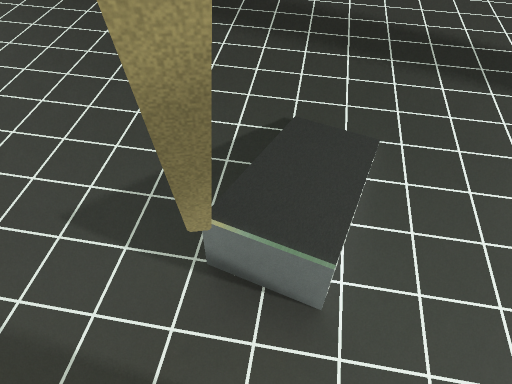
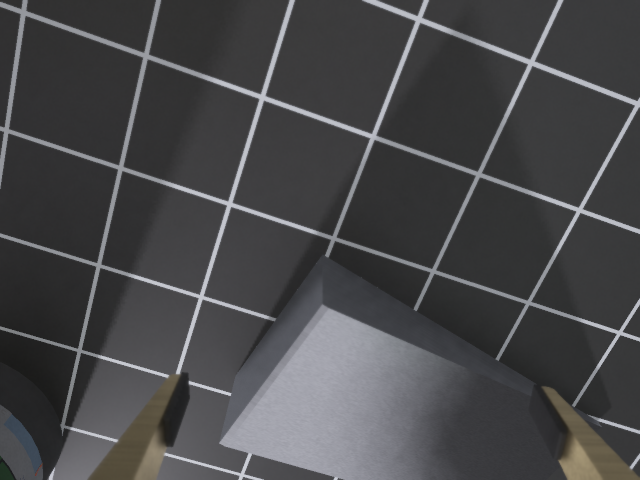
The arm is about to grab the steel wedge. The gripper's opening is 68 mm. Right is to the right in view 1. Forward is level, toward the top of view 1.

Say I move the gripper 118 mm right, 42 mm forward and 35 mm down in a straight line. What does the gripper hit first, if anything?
Nothing
